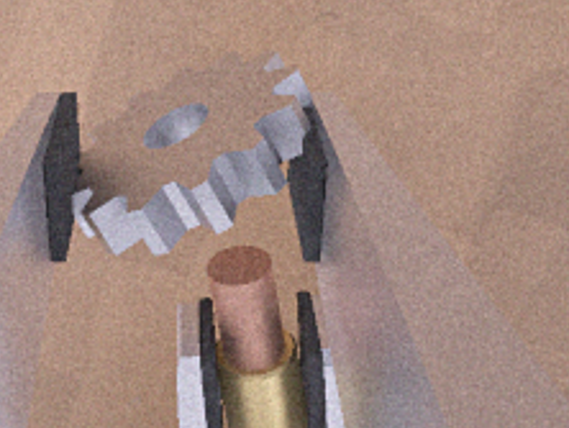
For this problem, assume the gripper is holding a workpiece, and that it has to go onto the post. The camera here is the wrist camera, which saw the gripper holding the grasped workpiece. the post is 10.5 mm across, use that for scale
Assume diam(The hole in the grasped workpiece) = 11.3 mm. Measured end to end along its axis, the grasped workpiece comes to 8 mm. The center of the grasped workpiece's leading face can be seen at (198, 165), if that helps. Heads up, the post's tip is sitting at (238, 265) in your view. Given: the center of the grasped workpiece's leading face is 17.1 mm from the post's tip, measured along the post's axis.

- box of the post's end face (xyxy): [206, 245, 271, 285]
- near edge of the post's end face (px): (242, 285)
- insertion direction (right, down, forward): [0.19, 0.89, 0.42]
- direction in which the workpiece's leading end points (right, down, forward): [0.47, 0.80, 0.37]
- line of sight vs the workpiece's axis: 63 degrees
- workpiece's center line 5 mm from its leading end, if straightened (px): (192, 137)
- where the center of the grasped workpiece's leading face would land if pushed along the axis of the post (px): (216, 254)
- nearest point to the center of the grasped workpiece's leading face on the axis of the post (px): (221, 174)
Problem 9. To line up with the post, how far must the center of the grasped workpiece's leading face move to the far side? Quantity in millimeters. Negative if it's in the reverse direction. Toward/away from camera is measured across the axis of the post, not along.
-3.9
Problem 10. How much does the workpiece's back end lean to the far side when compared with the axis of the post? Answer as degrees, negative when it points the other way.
1
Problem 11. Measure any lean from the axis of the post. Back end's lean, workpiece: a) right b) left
b
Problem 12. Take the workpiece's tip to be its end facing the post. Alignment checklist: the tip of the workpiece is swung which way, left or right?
right
